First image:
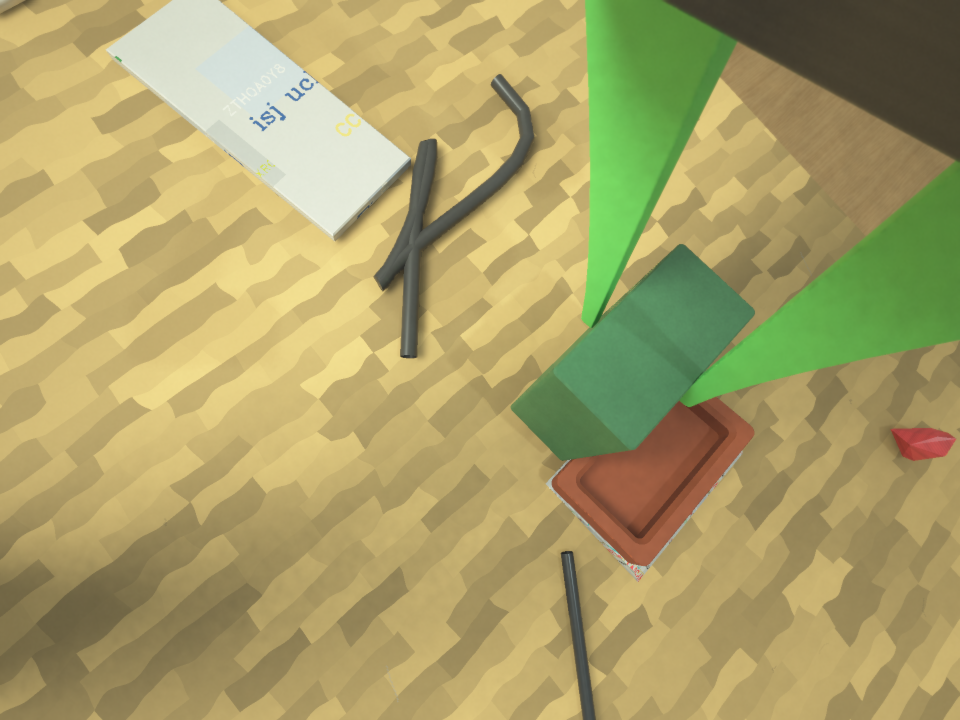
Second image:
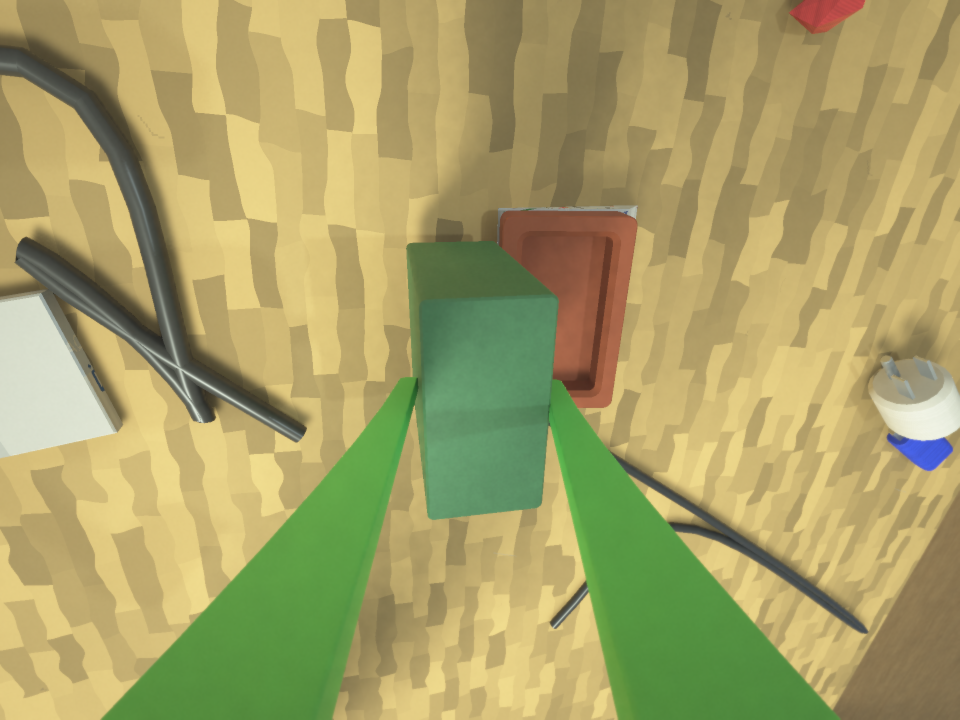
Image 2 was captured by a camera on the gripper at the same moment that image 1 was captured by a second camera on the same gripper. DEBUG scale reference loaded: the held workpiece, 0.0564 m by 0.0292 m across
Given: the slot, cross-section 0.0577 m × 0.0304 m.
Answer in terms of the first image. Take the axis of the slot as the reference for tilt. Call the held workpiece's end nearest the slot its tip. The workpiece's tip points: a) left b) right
a
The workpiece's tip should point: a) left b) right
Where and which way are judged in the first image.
b
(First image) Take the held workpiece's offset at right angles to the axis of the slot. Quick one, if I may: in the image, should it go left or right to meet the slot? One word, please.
right
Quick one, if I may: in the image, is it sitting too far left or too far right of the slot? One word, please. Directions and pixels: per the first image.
left
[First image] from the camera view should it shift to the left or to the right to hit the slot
to the right
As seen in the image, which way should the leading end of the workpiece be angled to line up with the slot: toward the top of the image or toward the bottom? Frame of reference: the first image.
bottom
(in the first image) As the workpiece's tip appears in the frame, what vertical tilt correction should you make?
Tip tilted down
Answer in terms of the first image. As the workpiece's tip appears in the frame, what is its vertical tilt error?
Tip tilted up
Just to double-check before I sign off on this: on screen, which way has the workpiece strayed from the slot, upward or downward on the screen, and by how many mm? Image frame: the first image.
Upward, 27.1 mm
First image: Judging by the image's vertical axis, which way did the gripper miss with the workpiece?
Up
